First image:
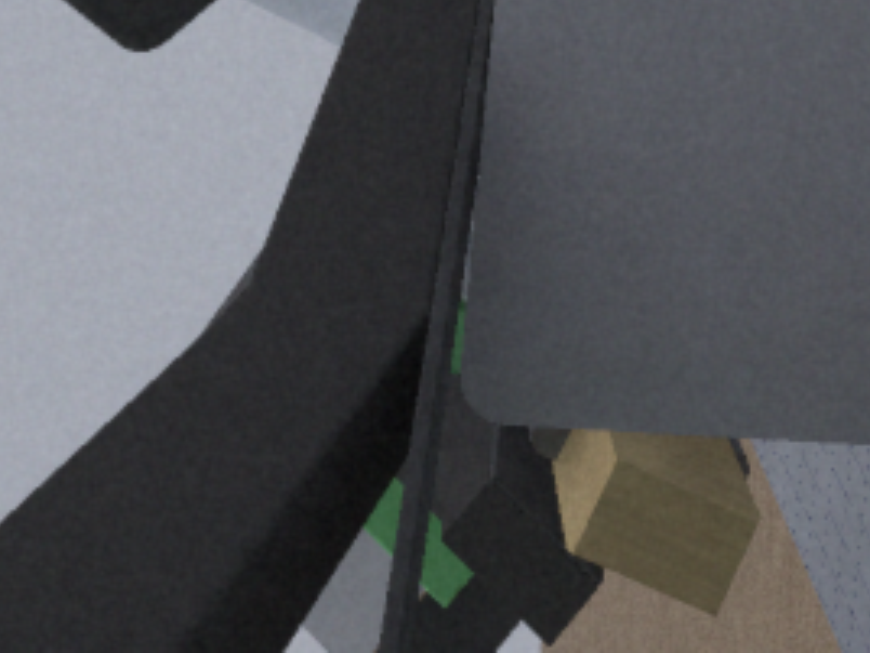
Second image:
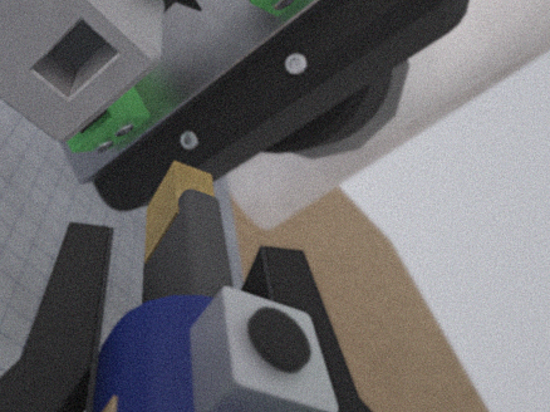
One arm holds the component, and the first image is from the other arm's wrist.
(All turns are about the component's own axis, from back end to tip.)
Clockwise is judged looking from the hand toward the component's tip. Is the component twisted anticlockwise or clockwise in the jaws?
clockwise
